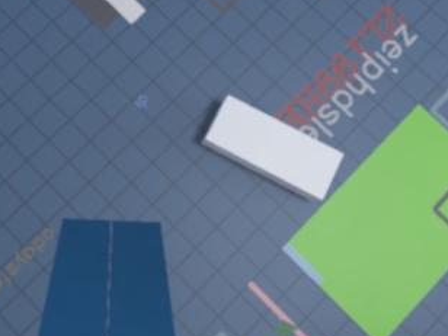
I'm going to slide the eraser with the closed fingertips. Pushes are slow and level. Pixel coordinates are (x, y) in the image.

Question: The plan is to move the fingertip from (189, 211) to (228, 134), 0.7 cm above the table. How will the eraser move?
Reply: It slides, and turns clockwise by about 30° (seen from above).
